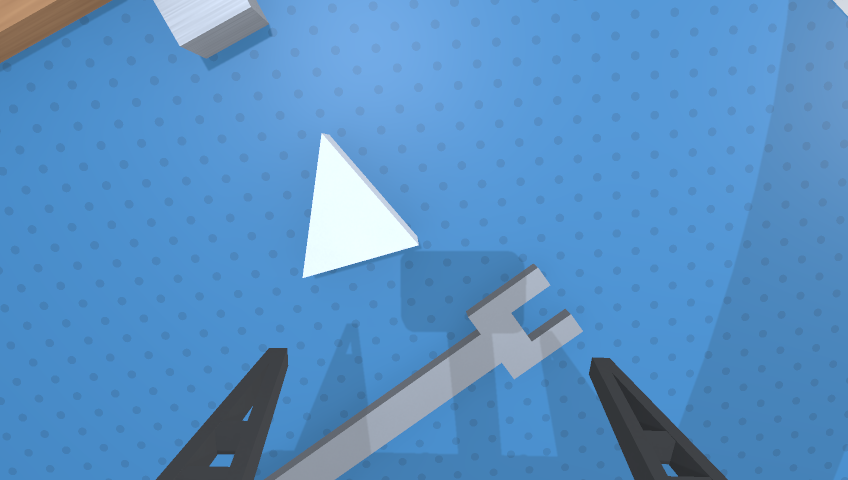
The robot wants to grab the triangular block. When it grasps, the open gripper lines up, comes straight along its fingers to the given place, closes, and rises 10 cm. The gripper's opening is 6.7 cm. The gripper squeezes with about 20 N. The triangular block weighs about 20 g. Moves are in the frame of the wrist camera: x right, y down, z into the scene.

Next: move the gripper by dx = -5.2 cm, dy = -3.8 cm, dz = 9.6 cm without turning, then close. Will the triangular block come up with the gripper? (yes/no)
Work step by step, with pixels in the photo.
Open fingertips: (207, 207) and (384, 214)
Their height above the table: 0.4 cm
Way in: a finger hits the triangular block at (389, 238).
Answer: no

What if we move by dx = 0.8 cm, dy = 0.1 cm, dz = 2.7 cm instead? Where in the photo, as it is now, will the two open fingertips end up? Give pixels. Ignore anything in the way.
(342, 342) and (593, 349)

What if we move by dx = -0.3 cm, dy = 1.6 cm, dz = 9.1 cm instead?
(336, 351) and (516, 356)

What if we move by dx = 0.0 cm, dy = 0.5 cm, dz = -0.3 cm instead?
(284, 382) and (593, 390)

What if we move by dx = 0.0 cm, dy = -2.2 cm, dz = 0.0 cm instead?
(287, 258) and (590, 269)

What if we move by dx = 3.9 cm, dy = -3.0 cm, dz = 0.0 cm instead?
(464, 217) and (763, 229)
